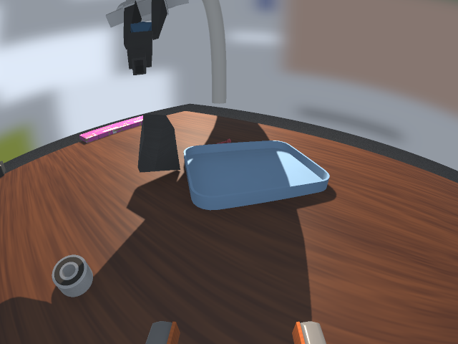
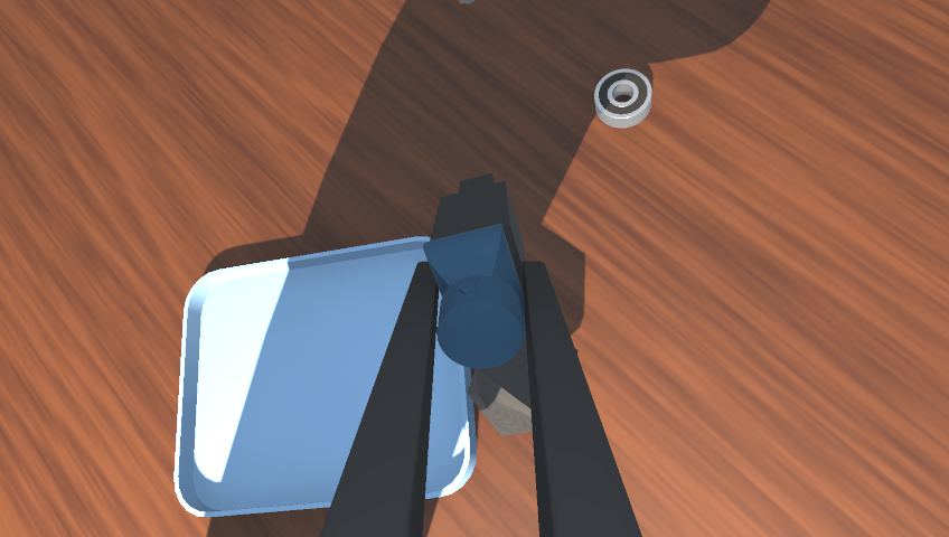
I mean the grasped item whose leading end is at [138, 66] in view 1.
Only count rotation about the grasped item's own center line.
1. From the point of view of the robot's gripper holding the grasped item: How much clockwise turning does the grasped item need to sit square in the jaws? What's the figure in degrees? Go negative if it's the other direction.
+16

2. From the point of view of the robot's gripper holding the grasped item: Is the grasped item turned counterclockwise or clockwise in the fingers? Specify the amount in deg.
counterclockwise, 16°

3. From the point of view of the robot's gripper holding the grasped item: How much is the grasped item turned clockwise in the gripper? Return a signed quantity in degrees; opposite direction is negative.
-16

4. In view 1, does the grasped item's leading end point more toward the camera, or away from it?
toward

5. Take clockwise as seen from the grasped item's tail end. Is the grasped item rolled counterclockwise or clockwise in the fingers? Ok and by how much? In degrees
counterclockwise, 16°
